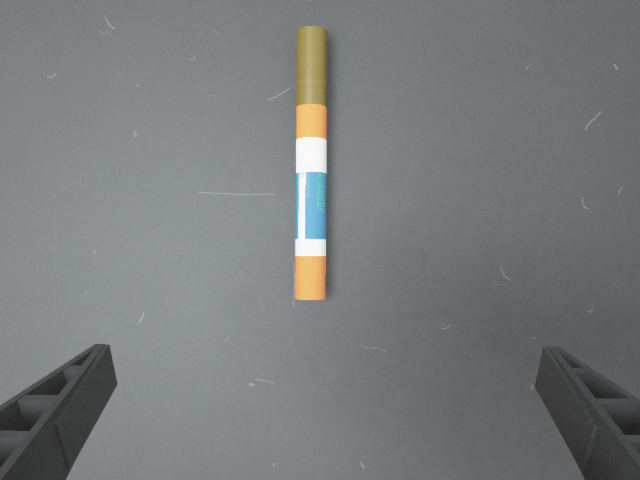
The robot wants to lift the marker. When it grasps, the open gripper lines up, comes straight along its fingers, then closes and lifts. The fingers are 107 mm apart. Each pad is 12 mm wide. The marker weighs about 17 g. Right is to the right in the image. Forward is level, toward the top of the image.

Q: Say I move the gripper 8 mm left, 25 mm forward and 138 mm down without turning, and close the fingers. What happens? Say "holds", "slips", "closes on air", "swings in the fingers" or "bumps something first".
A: holds

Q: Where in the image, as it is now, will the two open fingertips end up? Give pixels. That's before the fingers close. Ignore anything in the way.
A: (207, 254) and (412, 255)

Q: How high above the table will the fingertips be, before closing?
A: 9 mm

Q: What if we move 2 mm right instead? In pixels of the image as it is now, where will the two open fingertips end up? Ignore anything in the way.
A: (123, 364) and (547, 366)

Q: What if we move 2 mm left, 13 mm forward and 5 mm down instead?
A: (113, 309) and (522, 311)

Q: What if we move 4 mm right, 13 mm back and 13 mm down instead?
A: (146, 401) and (531, 404)

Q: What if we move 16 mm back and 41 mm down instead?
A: (164, 382) and (487, 384)
